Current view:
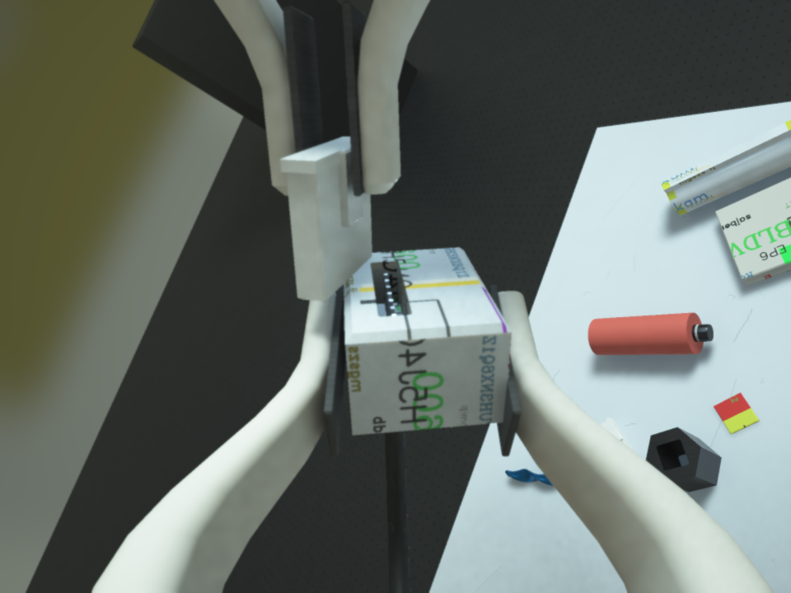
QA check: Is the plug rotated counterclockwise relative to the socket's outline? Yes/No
No

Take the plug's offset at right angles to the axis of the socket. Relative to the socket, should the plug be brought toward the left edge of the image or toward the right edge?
It should be brought toward the right edge.

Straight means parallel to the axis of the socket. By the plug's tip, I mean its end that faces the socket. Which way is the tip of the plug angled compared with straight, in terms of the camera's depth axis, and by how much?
Toward the camera, 2°

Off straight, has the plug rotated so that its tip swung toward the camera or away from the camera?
Toward the camera

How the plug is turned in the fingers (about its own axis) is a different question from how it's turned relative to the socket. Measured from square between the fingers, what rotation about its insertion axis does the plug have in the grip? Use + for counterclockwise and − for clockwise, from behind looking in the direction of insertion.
-10°

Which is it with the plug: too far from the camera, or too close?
Too far from the camera, 3.9 mm.

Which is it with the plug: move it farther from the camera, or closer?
Move it closer to the camera, 3.9 mm.
